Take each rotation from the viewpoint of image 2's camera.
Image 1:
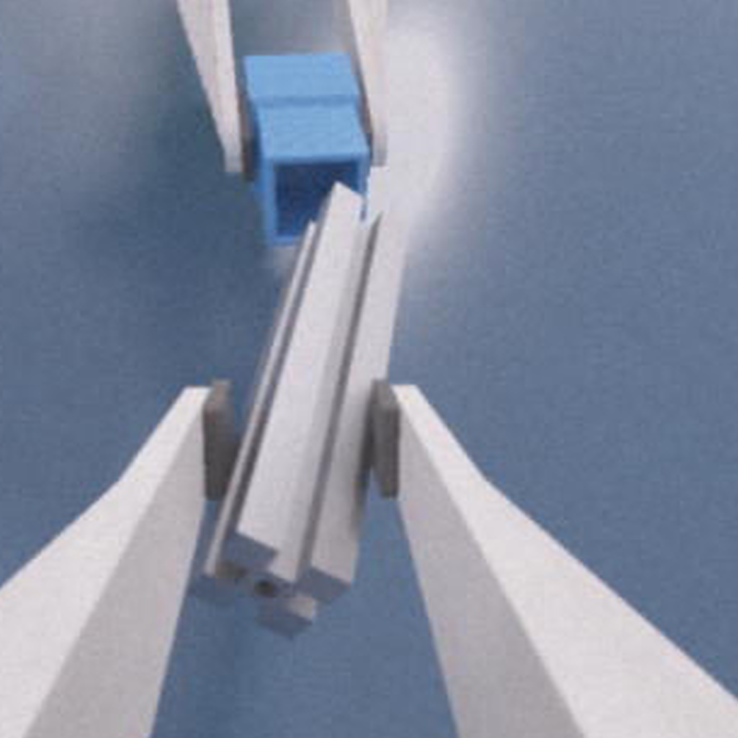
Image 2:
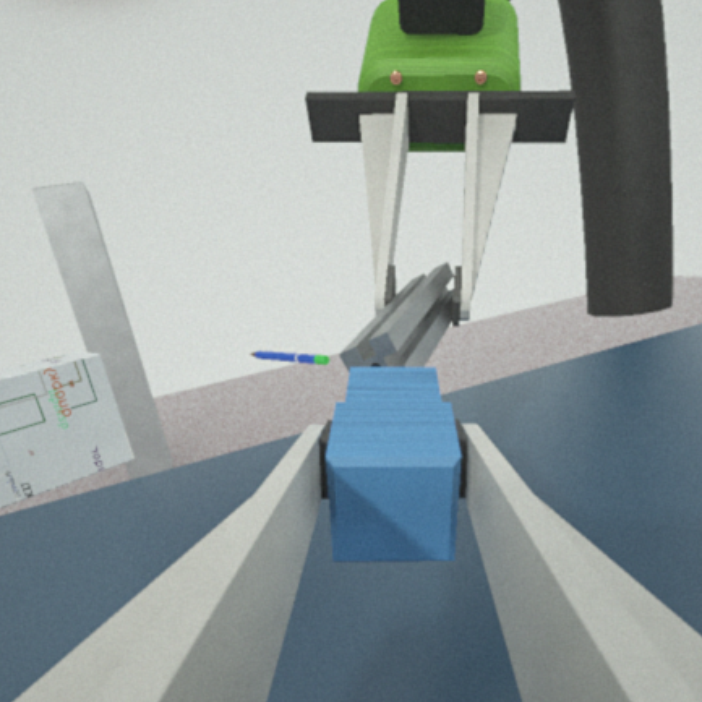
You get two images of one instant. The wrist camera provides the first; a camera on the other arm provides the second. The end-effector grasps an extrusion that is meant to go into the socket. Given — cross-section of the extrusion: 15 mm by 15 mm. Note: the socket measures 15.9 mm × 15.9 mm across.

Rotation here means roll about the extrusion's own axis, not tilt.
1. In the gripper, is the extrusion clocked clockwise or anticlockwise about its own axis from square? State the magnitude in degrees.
29° anticlockwise
